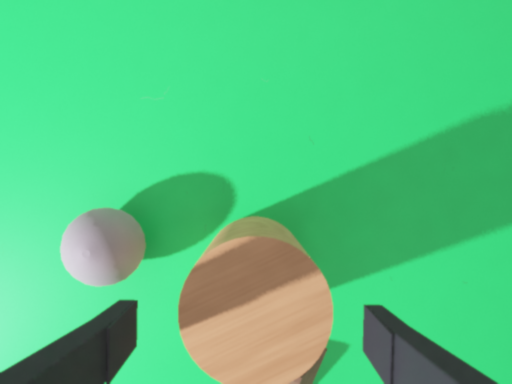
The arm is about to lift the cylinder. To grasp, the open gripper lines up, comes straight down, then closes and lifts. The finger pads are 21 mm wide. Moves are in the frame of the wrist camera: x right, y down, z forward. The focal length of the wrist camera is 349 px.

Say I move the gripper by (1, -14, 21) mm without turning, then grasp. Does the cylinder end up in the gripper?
Yes
